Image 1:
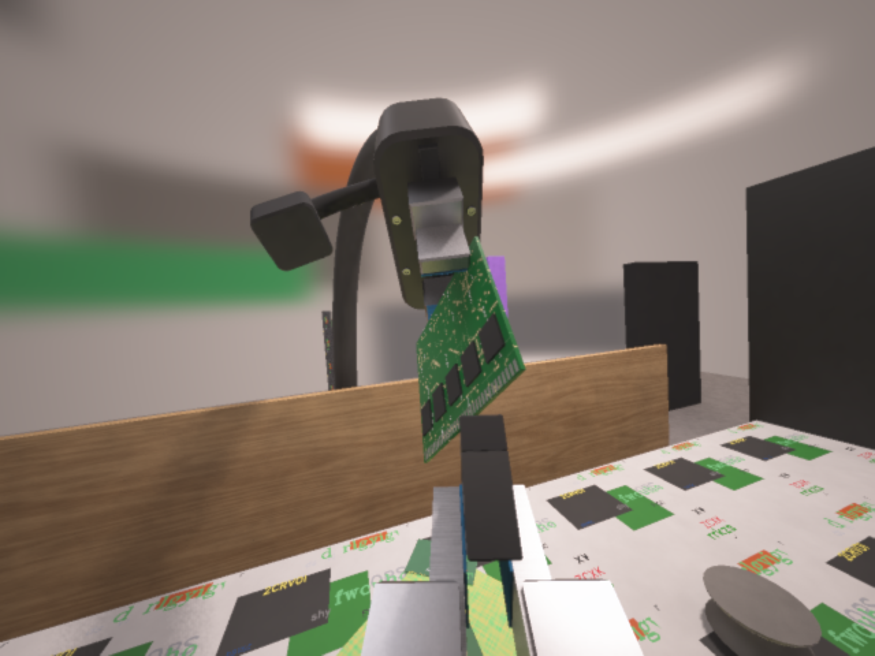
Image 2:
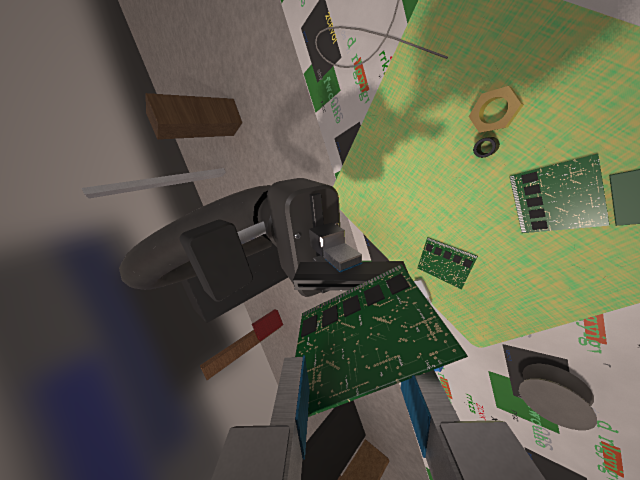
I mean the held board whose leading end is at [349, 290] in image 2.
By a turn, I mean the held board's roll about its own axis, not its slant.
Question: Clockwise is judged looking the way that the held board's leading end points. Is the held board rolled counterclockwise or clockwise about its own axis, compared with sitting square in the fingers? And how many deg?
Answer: 27° counterclockwise
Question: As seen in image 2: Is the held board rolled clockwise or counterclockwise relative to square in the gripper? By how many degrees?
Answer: 27° counterclockwise
